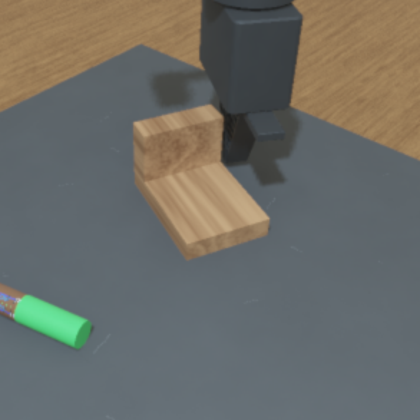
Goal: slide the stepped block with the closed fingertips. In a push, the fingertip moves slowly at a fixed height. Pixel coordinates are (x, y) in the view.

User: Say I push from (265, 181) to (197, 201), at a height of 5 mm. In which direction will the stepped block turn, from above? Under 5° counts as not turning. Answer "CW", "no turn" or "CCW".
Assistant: CW
